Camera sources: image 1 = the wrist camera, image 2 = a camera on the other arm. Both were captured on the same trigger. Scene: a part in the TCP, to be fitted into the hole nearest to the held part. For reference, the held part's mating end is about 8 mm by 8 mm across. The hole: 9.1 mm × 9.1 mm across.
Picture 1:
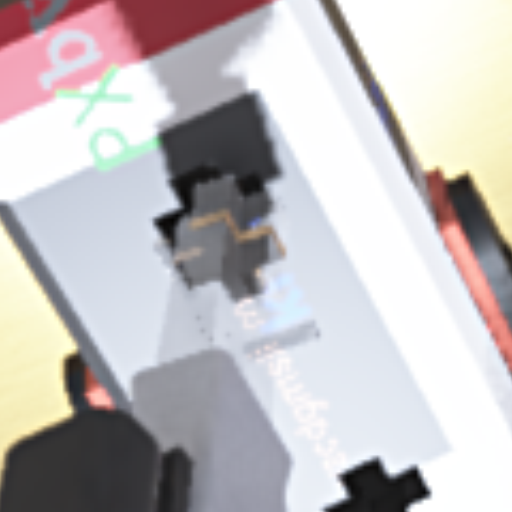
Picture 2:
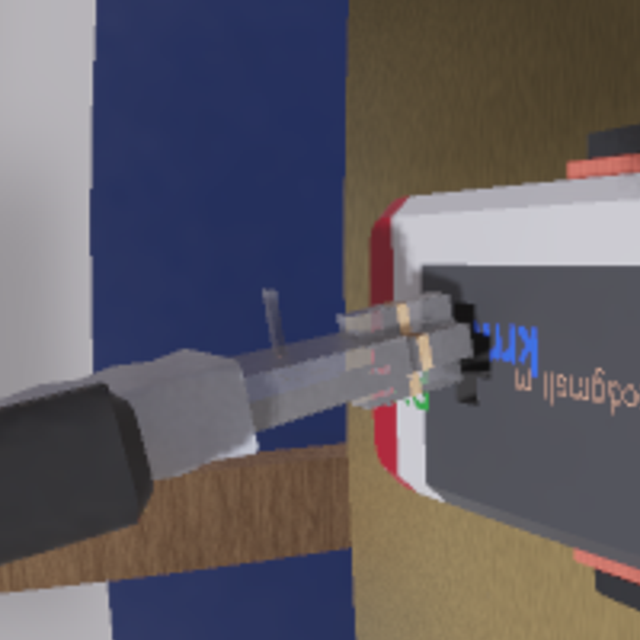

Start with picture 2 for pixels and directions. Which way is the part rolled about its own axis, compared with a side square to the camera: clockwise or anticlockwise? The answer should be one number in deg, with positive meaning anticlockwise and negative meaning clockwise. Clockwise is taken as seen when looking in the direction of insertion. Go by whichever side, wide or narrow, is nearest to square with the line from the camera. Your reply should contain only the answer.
-12

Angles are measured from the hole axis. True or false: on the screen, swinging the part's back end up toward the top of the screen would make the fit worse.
False

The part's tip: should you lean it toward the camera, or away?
toward

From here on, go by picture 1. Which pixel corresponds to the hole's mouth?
(214, 214)

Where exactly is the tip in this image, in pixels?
(233, 215)

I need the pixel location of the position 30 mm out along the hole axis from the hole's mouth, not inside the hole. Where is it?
(236, 441)

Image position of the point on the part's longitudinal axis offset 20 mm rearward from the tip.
(216, 395)

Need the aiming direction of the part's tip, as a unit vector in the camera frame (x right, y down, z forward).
[-0.09, -0.51, 0.85]

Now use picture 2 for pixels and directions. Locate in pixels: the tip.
(447, 336)

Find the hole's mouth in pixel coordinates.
(465, 353)

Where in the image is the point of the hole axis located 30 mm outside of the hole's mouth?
(138, 372)

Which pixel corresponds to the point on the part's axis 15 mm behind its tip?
(300, 376)

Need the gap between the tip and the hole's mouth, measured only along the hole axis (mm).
2

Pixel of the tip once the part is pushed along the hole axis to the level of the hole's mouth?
(464, 335)

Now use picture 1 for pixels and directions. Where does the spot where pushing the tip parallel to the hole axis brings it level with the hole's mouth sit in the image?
(232, 204)
